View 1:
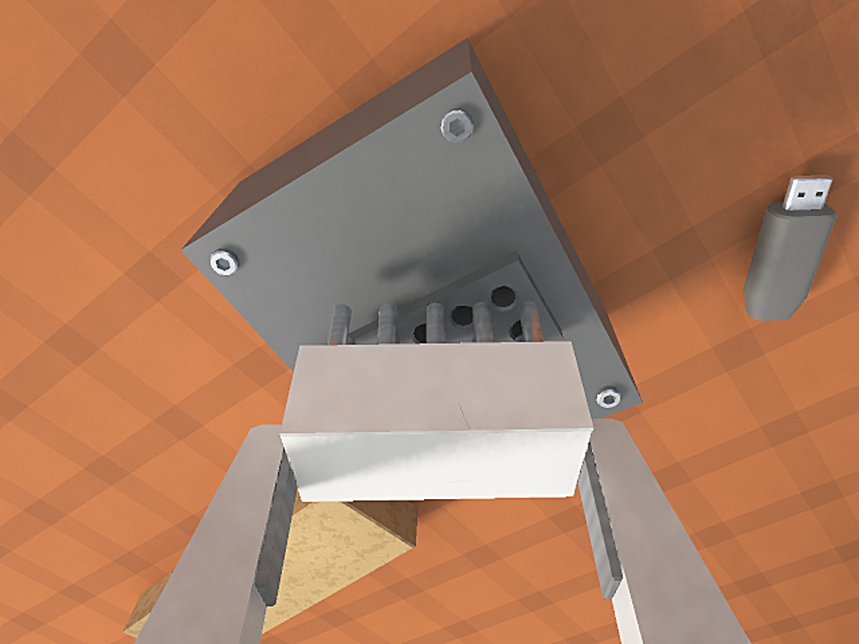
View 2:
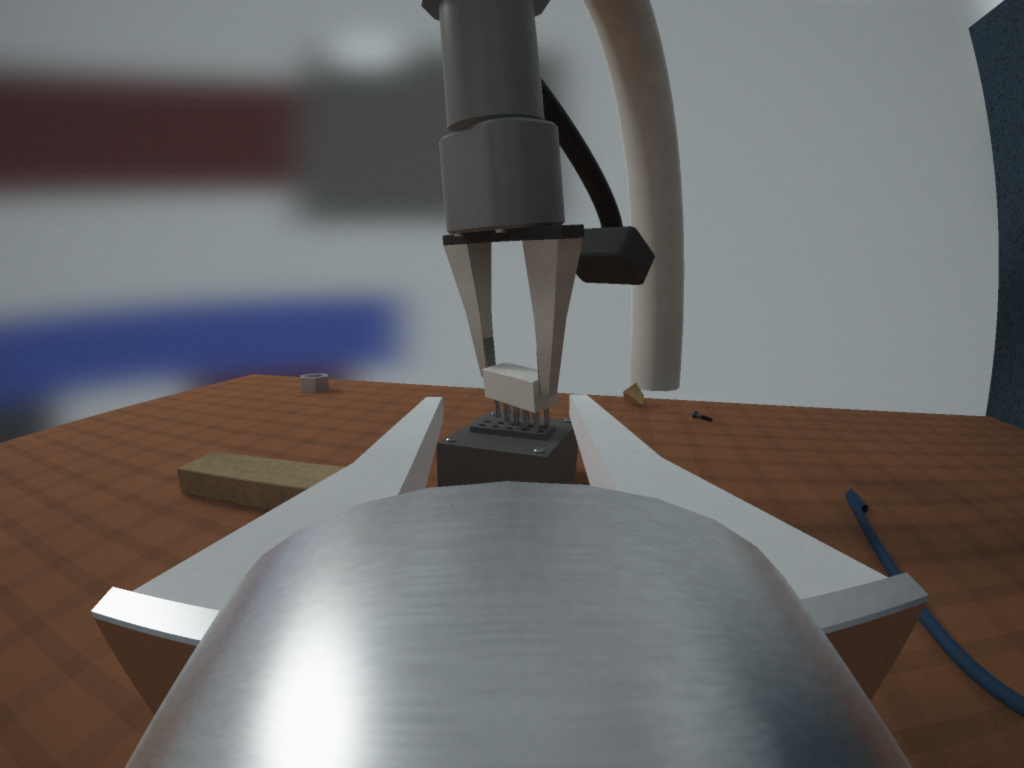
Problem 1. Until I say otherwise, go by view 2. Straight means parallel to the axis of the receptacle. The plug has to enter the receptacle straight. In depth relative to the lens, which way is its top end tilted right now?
Toward the lens
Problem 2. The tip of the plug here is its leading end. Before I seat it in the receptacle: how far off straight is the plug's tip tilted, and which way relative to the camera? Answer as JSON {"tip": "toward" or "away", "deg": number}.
{"tip": "away", "deg": 8}
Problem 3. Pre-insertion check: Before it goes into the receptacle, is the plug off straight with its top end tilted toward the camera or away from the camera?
Its top end is tilted 8° toward the camera.
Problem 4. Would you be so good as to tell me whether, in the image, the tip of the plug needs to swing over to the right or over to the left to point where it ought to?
It needs to swing 5° over to the left.
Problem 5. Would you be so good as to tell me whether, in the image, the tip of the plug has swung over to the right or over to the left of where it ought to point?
It has swung 5° over to the right.
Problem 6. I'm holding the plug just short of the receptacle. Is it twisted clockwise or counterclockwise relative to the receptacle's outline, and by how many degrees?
Clockwise, 30 degrees.
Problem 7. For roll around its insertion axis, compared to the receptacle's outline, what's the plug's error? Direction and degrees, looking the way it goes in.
Clockwise 30°
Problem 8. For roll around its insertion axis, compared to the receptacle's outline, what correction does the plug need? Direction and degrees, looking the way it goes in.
Counterclockwise 30°
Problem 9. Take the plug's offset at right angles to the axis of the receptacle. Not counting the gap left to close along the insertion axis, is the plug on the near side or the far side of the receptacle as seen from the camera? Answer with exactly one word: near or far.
far
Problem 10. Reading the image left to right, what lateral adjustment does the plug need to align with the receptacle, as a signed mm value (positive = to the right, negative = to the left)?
-4.9 mm
